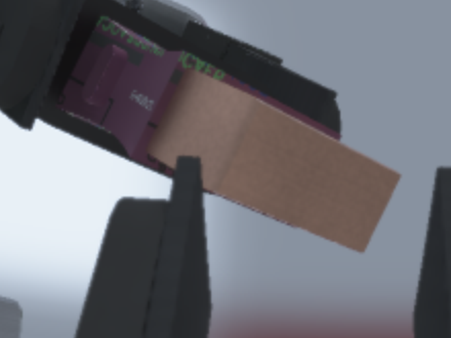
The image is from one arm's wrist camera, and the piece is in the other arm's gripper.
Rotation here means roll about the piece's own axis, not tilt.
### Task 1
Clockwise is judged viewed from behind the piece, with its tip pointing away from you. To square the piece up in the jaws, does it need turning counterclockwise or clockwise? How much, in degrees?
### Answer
6° clockwise

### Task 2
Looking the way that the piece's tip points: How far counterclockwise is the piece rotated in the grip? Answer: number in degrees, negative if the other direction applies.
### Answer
6
